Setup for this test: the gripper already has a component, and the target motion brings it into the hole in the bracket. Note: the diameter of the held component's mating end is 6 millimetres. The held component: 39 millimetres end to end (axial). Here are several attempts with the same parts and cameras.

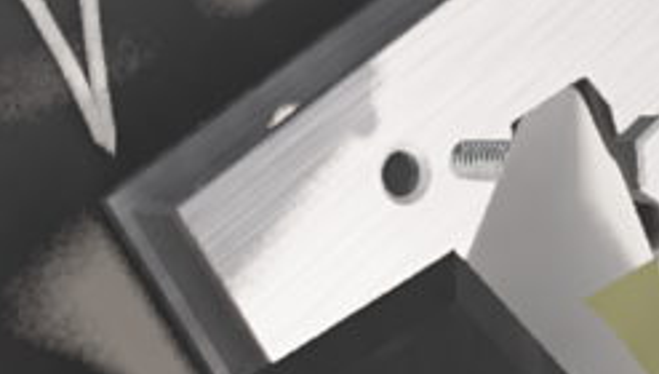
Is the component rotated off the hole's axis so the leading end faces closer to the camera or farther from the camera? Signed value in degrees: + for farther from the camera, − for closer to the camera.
-0.3
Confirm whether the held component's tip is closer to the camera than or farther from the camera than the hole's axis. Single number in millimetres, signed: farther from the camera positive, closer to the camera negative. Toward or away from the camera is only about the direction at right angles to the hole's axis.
-2.6
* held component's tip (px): [464, 160]
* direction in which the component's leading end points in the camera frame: [-0.59, 0.12, 0.80]

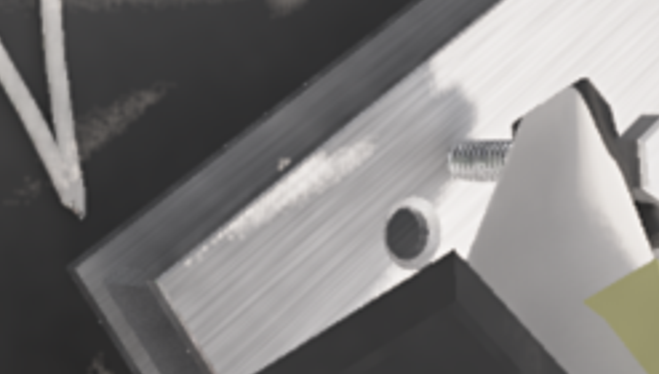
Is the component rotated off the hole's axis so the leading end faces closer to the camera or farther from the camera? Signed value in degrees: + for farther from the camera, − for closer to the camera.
0.0
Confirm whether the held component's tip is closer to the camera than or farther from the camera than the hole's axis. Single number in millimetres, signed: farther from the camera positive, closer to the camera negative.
7.9
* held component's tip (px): [462, 161]
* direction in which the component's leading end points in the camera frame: [-0.60, 0.13, 0.79]

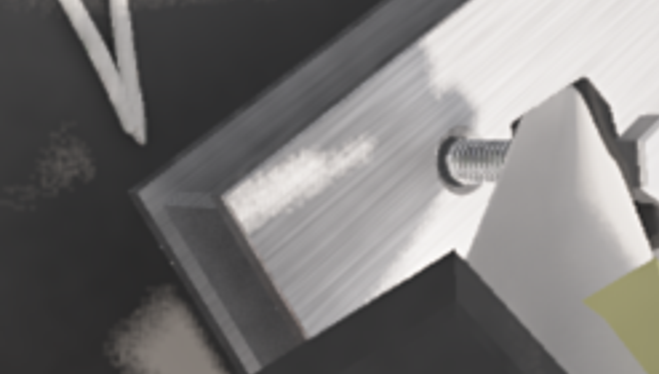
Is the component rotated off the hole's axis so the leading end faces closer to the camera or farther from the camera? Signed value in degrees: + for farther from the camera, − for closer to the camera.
0.0
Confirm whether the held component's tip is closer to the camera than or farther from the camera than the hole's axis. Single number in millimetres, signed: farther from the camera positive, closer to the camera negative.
0.0
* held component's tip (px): [463, 160]
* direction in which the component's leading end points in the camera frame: [-0.60, 0.12, 0.79]

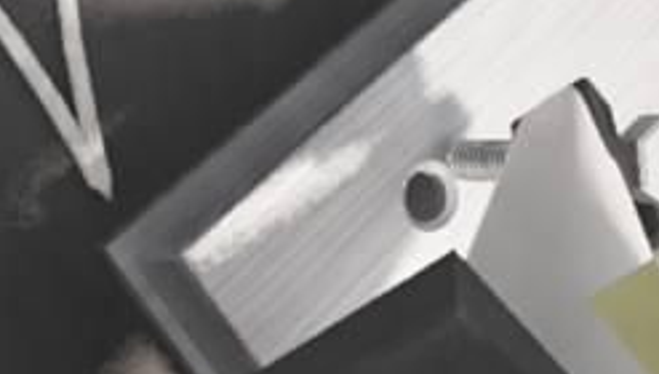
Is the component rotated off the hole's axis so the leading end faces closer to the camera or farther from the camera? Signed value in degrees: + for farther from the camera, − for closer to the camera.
-1.8
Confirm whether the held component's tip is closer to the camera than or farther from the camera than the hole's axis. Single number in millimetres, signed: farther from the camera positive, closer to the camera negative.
4.4
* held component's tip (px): [463, 160]
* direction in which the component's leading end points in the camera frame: [-0.60, 0.12, 0.79]

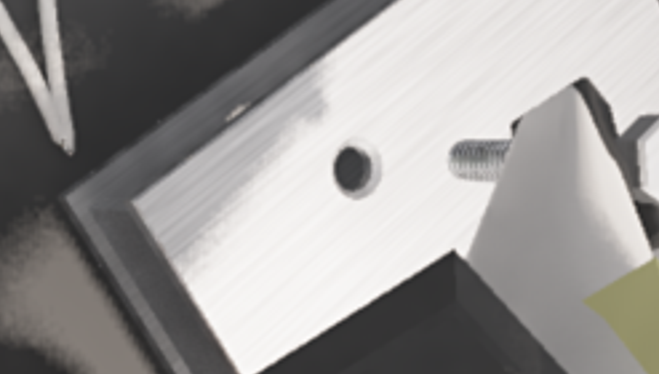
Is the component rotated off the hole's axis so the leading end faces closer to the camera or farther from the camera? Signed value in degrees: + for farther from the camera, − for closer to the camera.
0.0
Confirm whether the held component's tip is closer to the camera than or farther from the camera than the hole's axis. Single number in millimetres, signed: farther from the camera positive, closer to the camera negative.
-0.6
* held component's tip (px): [463, 160]
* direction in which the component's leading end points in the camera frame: [-0.60, 0.12, 0.79]

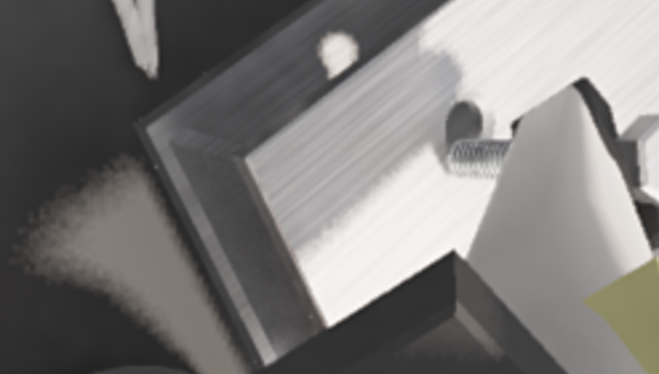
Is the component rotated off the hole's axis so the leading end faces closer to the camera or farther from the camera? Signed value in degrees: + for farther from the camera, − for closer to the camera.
7.0
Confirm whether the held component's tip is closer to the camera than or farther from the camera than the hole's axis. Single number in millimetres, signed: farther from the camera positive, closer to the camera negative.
-1.1
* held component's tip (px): [463, 160]
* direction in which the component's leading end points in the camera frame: [-0.60, 0.12, 0.79]

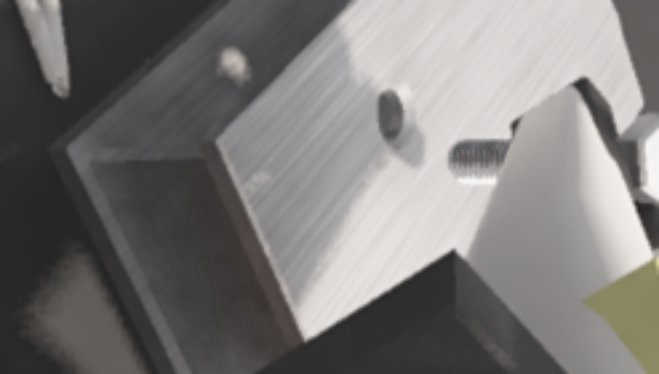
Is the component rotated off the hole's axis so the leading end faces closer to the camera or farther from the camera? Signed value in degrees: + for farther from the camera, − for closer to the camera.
21.6
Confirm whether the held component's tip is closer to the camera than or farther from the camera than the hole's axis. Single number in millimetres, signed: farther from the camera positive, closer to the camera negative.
6.2
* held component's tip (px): [463, 160]
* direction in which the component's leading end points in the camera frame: [-0.60, 0.12, 0.79]

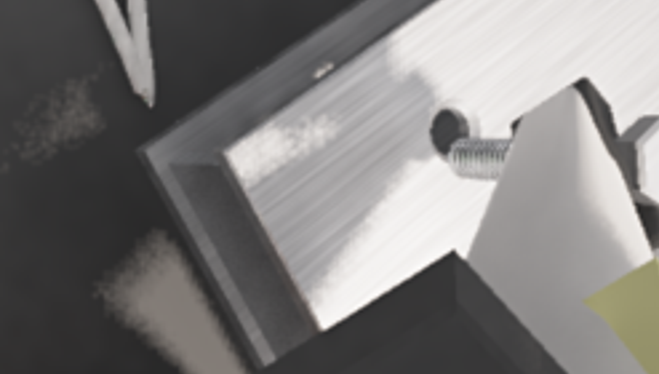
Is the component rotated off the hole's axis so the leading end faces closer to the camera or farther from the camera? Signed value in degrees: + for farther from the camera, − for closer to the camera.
0.0
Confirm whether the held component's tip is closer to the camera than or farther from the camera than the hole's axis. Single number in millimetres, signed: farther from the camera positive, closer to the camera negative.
-3.8
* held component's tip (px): [464, 159]
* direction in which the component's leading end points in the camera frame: [-0.59, 0.11, 0.80]
